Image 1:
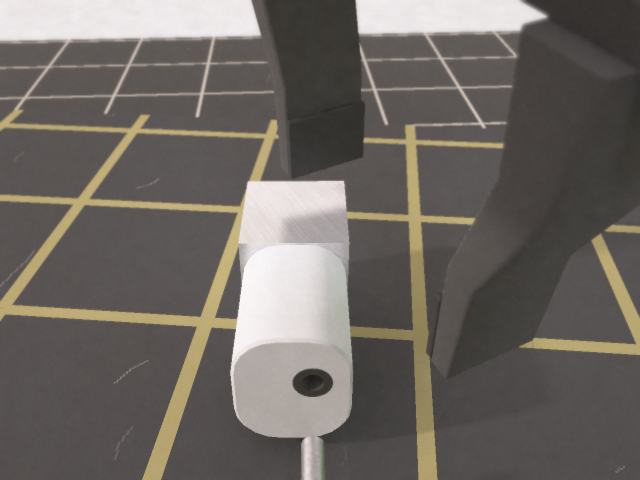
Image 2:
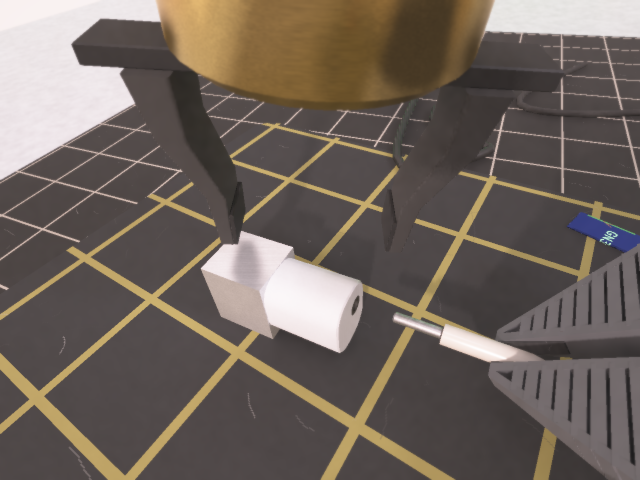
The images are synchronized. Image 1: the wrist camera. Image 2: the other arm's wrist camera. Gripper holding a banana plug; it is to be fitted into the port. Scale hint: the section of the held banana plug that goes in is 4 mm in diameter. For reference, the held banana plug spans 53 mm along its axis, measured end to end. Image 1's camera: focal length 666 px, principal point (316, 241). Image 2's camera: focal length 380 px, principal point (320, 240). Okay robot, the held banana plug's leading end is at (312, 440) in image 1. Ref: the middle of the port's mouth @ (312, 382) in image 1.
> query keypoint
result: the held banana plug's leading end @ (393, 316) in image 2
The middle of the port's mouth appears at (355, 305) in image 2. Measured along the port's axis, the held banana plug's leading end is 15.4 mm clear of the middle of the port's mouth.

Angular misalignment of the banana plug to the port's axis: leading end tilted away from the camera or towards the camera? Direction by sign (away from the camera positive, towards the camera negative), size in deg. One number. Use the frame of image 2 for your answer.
0
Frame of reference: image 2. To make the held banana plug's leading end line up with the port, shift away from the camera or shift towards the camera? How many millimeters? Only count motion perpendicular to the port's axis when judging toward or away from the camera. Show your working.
Image 2: leading end at (393, 316), port at (355, 305)
Image 1: leading end at (312, 440), port at (312, 382)
Let g be the gap along the axis, d the offset away from image 2's camera, and s the offset downward in image 2
s ≈ -0.9 mm
In image 2 it looks 14.6 mm out along the axis: 0.97 g + 0.24 d = 14.6
In image 1 it looks 0.0 mm across the axis (right is positive): 0.57 d - 0.82 s = 0.0
Solving: g = 15.4 mm, d = -1.3 mm
=> Away, 1.3 mm
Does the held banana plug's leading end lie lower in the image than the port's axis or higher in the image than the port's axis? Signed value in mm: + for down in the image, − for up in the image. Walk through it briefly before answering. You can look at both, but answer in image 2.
Leading end at (393, 316), port at (355, 305)
Gap along the axis ≈ 15.4 mm
Pushed straight in, it lands at (355, 302)
Its miss has a component of 2.2 px up in the image
Scale that way ≈ 2.6 px/mm
Offset = 2.2 / 2.6 = 0.8 mm
=> -0.8
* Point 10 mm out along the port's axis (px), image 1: (312, 422)
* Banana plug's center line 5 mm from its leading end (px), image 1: (313, 464)
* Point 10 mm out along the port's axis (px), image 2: (379, 314)
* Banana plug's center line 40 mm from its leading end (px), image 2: (509, 357)
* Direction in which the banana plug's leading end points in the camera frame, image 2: [-0.89, -0.27, 0.38]
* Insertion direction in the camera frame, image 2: [-0.89, -0.27, 0.38]
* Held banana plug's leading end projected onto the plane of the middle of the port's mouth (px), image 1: (312, 377)
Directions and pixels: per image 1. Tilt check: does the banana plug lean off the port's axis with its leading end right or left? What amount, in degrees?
0 degrees
